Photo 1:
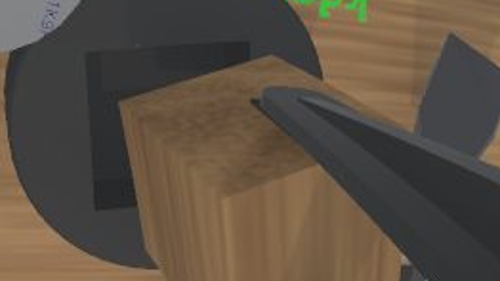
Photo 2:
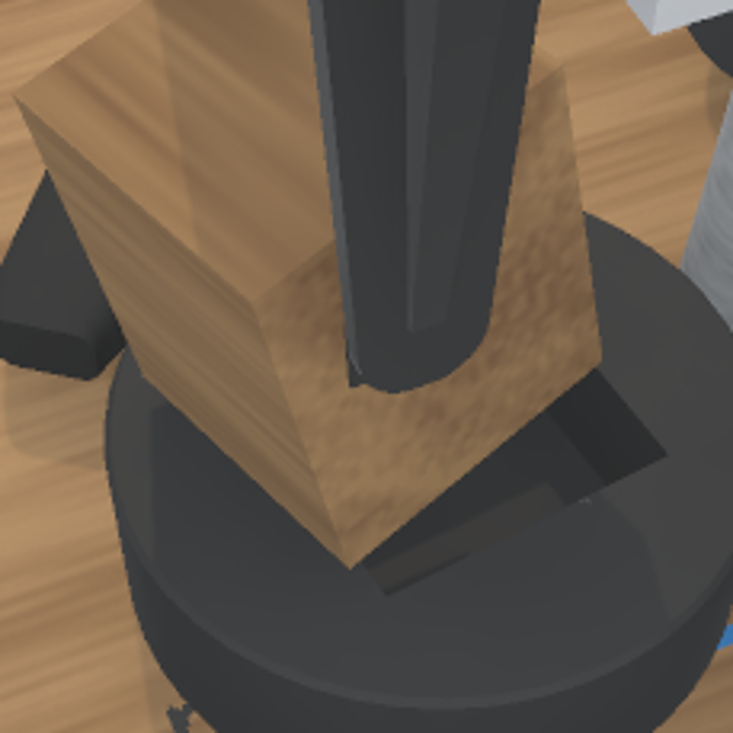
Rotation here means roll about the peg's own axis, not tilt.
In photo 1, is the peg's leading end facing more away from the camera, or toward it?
away

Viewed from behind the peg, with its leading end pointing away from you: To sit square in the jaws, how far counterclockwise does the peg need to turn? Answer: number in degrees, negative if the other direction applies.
-15
